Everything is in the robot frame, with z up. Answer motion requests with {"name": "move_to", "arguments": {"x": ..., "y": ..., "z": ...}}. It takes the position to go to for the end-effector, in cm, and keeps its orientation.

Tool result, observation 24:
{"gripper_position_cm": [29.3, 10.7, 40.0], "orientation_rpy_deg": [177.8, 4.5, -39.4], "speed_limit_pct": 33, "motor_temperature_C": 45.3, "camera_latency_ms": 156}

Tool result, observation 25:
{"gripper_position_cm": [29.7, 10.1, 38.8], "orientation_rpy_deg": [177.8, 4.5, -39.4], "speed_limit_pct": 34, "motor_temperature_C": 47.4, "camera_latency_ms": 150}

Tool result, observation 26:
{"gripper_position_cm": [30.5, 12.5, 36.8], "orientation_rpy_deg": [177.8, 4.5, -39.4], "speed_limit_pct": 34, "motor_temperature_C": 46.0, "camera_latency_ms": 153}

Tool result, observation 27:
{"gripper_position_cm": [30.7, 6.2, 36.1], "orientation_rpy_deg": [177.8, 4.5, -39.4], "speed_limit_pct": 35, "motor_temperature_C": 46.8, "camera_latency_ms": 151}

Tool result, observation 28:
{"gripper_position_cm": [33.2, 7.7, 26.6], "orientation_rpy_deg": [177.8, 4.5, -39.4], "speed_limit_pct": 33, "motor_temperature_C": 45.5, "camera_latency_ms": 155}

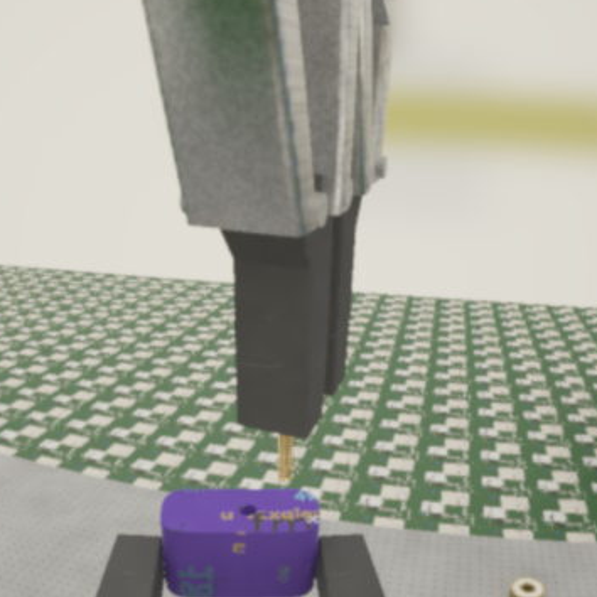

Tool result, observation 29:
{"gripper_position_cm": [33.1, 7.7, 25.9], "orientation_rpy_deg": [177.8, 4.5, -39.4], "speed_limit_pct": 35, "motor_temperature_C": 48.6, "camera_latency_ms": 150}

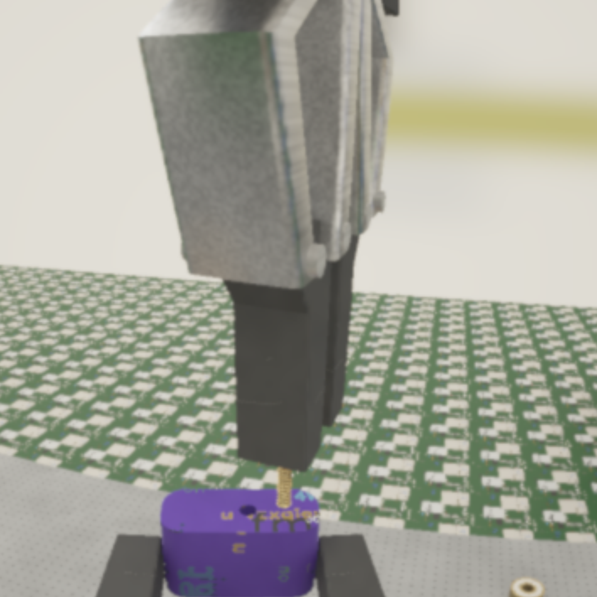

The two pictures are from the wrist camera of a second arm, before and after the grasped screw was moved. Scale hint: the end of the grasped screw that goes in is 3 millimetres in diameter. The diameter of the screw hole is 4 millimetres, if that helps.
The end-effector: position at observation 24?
[29.3, 10.7, 40.0]
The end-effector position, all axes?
[33.1, 7.7, 25.9]
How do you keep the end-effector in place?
{"name": "move_to", "arguments": {"x": 33.1, "y": 7.7, "z": 25.9}}
